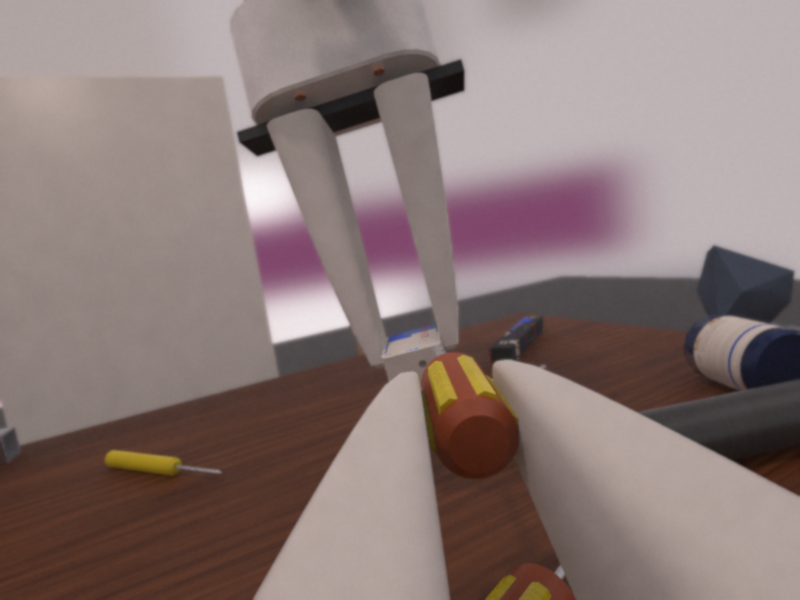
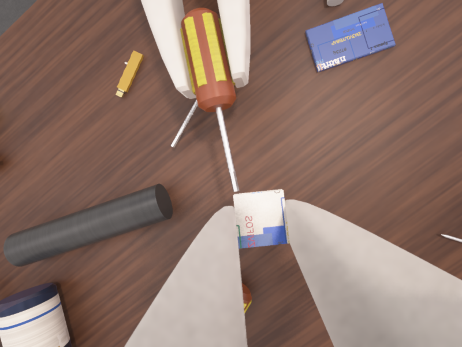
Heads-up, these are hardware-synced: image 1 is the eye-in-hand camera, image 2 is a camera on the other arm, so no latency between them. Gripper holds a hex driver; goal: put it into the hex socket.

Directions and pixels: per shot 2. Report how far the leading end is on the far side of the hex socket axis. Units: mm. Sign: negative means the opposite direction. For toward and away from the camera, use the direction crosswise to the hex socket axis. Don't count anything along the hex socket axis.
-6

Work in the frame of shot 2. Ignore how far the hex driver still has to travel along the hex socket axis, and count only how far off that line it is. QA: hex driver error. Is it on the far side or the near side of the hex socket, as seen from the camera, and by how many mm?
Near side, 6 mm

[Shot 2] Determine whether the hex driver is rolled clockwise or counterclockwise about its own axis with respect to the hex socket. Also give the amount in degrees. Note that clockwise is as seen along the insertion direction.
Unclear from this view: somewhere between 21° clockwise and 11° counterclockwise. A closer look or another angle would help.

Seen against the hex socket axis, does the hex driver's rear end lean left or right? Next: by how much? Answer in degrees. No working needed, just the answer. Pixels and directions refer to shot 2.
left, 6°

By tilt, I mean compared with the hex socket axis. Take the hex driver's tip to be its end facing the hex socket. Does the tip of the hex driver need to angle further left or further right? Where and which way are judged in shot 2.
Further left

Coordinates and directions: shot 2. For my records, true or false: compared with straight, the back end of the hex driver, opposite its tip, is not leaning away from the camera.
True

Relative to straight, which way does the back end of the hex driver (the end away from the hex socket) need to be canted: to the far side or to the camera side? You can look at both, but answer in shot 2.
Far side
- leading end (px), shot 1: (437, 348)
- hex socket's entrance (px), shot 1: (422, 363)
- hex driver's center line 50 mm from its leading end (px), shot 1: (454, 387)
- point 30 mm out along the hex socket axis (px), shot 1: (422, 395)
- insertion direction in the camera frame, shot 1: [0.05, -0.24, 0.97]
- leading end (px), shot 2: (236, 191)
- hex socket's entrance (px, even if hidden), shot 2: (251, 192)
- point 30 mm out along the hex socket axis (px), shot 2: (244, 135)
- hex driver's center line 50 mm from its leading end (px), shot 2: (215, 94)
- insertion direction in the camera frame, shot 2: [0.10, 0.99, -0.10]
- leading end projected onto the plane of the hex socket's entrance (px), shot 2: (236, 193)
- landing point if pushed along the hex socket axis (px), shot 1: (437, 347)
